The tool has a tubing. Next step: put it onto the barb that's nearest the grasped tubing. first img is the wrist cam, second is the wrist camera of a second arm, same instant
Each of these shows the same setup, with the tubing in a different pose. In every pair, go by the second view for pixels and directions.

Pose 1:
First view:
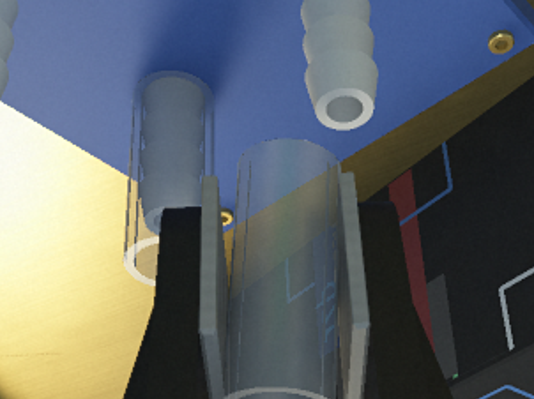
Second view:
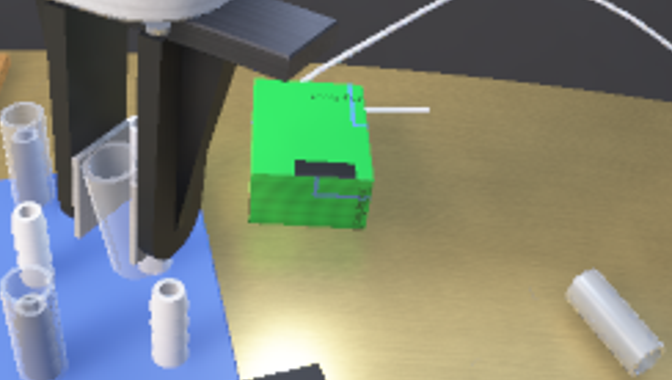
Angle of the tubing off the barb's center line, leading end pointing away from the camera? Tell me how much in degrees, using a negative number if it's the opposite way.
3
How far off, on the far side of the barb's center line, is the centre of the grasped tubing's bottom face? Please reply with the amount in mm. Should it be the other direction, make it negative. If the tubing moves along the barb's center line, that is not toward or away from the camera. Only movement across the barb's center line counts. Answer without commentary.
3

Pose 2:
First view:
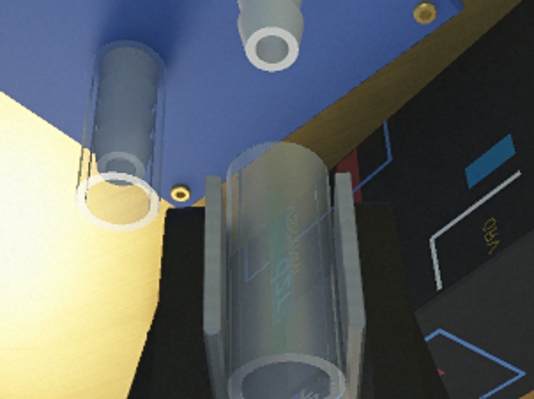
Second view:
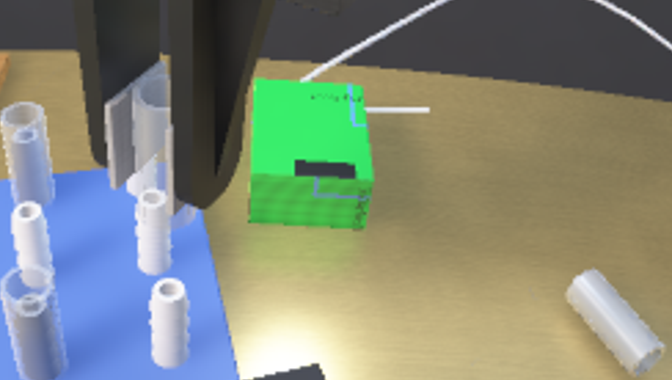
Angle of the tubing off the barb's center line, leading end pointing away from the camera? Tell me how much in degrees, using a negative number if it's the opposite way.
0
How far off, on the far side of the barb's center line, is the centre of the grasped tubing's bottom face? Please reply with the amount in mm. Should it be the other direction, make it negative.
0

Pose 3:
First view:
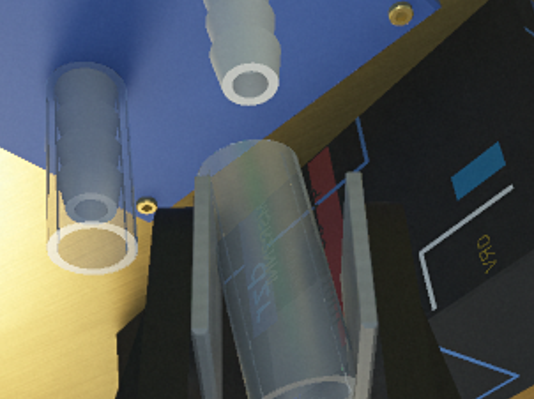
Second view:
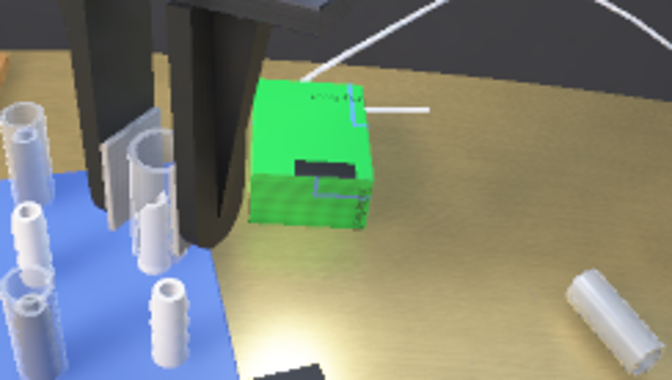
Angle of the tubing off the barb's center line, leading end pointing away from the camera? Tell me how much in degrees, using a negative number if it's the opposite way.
8
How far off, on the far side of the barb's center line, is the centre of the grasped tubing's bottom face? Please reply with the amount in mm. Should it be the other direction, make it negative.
1

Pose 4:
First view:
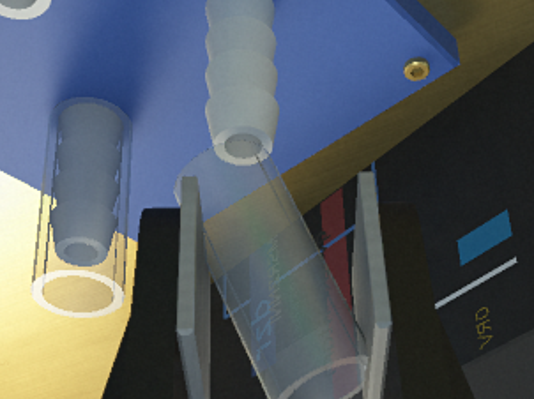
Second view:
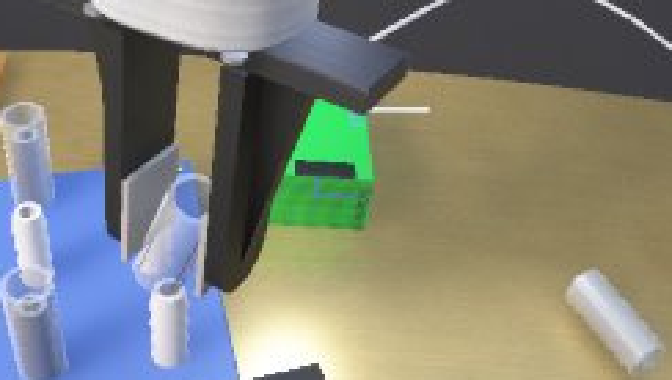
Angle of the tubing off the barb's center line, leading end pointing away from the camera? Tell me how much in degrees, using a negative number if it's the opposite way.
14
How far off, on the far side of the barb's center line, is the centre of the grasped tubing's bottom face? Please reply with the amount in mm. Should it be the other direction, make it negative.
2

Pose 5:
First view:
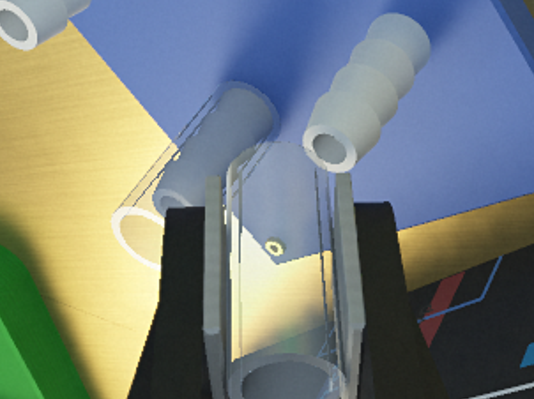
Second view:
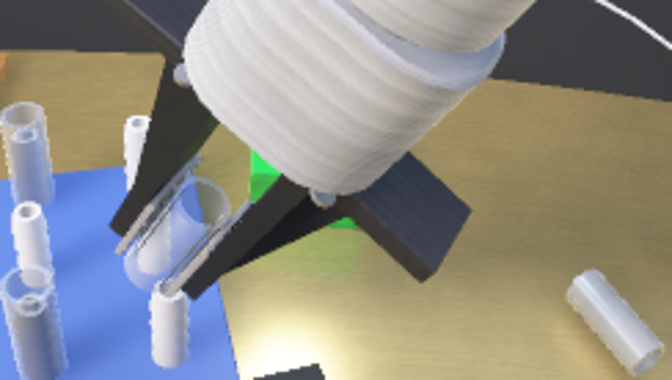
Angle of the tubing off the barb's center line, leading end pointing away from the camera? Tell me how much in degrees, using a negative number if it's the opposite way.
17
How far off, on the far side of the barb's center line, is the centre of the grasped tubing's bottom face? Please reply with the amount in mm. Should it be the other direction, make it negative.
1

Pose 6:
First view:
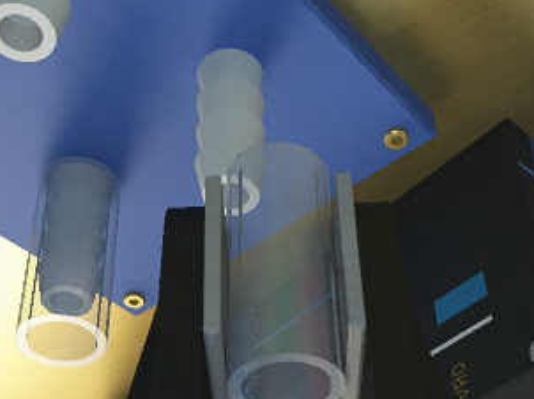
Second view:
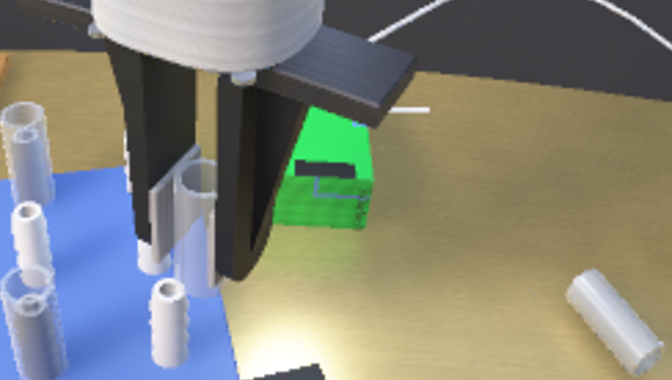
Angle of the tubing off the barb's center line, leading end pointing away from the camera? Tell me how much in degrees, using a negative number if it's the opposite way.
0
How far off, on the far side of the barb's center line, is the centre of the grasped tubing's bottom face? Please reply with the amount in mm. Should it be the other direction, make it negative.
1
